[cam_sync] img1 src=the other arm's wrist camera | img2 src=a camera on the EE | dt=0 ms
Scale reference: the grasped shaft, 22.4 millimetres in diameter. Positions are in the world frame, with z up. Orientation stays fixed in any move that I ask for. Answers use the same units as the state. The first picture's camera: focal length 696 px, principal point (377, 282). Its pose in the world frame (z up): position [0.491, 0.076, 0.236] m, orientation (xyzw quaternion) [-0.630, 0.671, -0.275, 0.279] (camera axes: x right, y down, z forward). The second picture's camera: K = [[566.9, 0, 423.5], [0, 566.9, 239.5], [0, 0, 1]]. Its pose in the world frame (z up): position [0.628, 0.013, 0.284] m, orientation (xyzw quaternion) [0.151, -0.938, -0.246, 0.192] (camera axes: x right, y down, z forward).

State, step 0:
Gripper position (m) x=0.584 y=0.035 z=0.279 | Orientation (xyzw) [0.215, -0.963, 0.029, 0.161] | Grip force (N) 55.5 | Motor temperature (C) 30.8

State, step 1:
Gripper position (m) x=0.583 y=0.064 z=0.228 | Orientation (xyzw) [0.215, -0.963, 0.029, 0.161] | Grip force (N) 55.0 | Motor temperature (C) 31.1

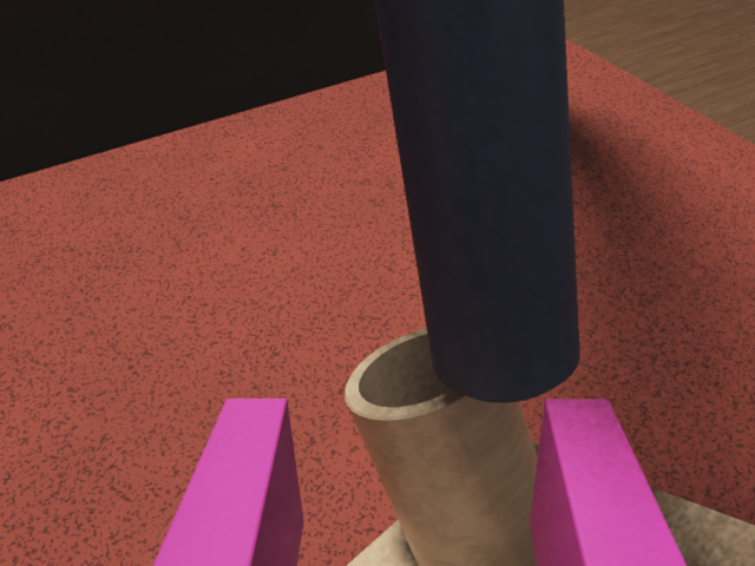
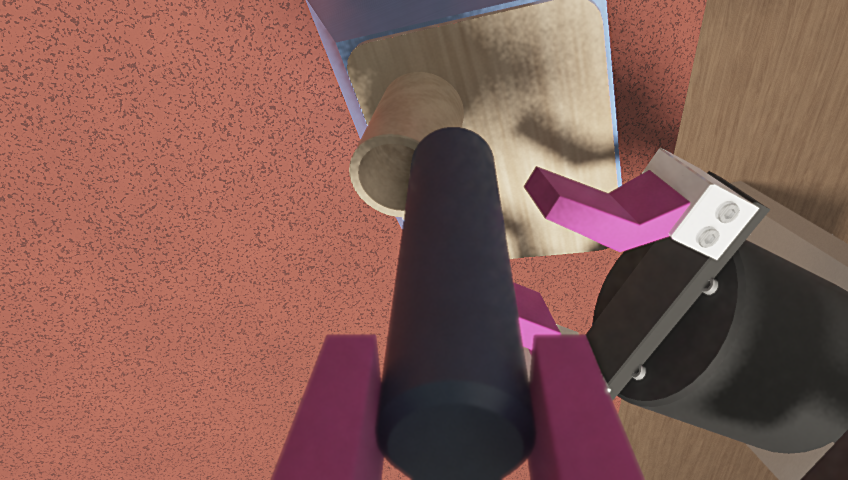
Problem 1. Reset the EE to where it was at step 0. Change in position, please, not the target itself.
x=0.001 y=-0.029 z=0.051
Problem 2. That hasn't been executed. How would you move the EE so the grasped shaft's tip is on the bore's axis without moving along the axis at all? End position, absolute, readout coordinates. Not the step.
x=0.593 y=0.077 z=0.220
